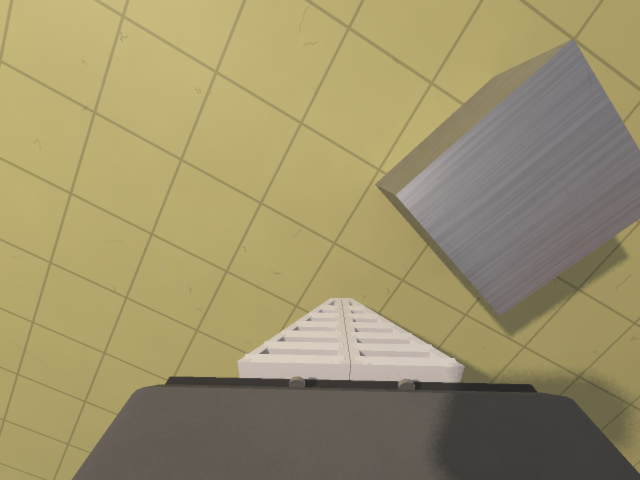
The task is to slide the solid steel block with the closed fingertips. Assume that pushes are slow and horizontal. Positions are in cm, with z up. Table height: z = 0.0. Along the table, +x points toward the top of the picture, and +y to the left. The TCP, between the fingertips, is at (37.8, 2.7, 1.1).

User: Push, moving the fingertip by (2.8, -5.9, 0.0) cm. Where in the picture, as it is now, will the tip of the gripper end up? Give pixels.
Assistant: (466, 254)

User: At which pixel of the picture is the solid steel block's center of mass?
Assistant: (496, 190)

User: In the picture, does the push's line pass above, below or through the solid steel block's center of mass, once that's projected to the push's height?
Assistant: Below it

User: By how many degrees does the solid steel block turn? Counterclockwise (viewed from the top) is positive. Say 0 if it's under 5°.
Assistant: 31

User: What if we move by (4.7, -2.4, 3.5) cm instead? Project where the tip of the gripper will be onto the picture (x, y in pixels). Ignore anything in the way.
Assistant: (423, 234)

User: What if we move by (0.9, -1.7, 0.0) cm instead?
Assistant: (375, 288)

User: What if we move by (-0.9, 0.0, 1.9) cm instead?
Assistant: (342, 345)
